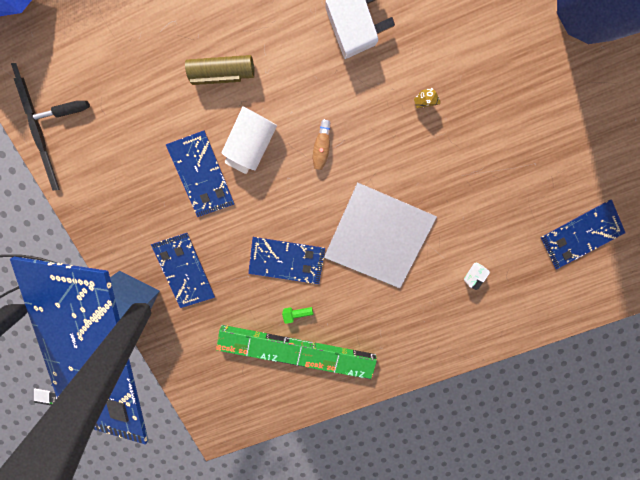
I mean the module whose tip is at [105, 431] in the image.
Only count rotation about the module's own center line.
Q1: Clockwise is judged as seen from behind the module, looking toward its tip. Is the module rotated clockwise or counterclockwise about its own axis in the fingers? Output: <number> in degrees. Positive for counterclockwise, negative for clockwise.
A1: -16.4

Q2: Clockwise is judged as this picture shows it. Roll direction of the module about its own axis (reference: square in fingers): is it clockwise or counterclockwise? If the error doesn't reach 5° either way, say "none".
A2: clockwise

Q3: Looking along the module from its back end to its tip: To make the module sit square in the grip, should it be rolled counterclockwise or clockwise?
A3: counterclockwise

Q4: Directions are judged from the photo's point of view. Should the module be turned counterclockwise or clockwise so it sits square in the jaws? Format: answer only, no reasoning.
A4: counterclockwise
